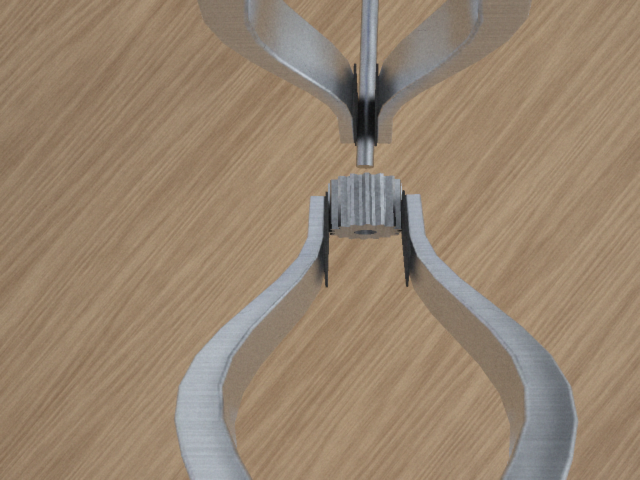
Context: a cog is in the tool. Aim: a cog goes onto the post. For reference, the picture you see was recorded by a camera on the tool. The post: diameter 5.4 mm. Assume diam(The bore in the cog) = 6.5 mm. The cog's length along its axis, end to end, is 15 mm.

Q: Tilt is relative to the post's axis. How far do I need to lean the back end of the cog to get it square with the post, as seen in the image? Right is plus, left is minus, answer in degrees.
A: -3°
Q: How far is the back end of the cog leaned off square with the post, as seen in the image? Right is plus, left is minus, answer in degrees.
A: 3°
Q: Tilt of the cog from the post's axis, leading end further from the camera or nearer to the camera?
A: further
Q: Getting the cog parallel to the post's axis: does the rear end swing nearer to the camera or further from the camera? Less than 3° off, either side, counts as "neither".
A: further
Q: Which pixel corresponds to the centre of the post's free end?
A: (364, 166)
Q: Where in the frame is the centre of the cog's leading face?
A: (364, 183)
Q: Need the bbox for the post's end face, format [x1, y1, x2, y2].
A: [355, 164, 373, 168]
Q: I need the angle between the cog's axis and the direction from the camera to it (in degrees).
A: 73
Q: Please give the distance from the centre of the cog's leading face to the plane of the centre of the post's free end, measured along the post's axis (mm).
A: 5.7
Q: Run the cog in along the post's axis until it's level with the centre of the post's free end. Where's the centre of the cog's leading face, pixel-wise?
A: (365, 164)
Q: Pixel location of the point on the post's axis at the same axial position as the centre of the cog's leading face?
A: (364, 185)
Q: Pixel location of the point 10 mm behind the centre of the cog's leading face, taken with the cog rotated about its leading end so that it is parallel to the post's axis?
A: (363, 217)
